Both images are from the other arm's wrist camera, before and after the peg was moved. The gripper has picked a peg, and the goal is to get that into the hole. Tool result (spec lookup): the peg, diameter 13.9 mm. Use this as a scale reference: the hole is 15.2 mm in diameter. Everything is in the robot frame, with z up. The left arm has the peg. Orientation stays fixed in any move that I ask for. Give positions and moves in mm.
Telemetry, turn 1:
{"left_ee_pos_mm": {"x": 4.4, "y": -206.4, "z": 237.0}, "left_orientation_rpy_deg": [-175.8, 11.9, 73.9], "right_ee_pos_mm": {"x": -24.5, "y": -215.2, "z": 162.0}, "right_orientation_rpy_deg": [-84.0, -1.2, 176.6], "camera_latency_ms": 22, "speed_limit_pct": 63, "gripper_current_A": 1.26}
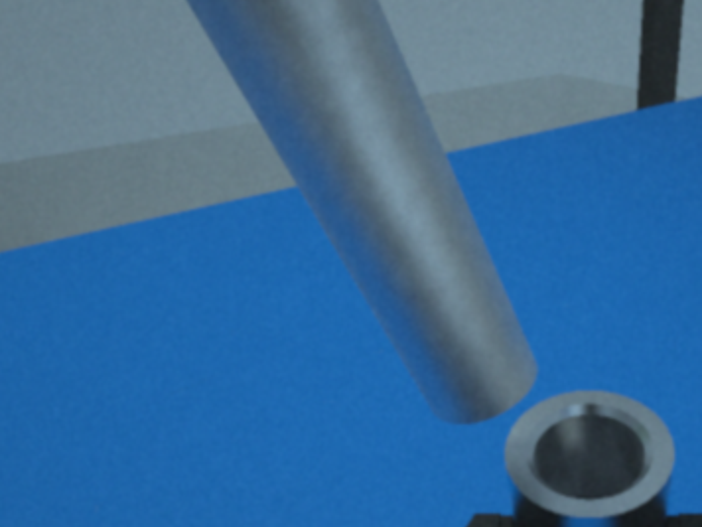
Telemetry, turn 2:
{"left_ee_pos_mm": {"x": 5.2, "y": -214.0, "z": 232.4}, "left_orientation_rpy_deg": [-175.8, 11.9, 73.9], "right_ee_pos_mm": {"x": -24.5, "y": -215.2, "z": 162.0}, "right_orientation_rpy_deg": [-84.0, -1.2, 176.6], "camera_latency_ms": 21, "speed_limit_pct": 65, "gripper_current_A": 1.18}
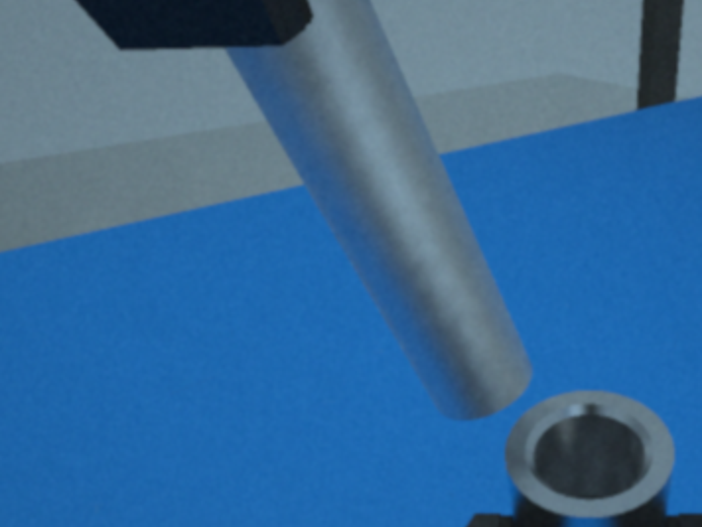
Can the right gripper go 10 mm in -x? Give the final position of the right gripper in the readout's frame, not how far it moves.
{"x": -34.5, "y": -215.2, "z": 162.0}
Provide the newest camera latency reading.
21 ms
